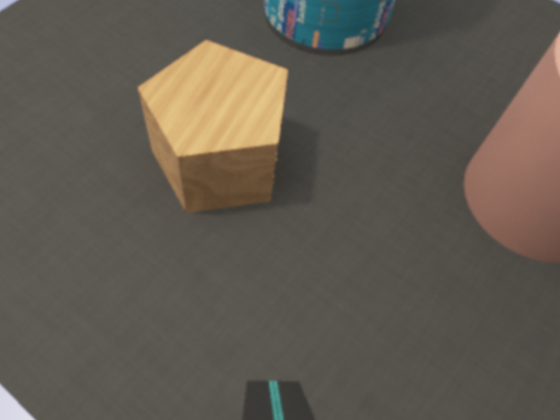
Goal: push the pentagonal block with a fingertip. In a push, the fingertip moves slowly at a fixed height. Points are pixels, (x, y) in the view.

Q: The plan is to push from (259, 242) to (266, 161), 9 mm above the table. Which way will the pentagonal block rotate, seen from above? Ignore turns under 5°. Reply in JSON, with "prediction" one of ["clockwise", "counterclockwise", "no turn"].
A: {"prediction": "counterclockwise"}
